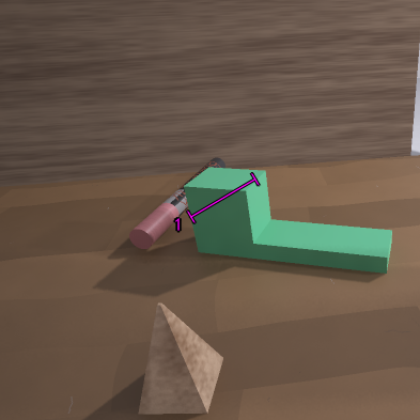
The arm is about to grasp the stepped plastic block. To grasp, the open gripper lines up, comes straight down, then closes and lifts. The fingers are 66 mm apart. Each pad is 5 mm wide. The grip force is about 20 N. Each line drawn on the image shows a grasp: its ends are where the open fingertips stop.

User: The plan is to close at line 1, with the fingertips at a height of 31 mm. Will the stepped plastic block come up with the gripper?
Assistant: Yes.
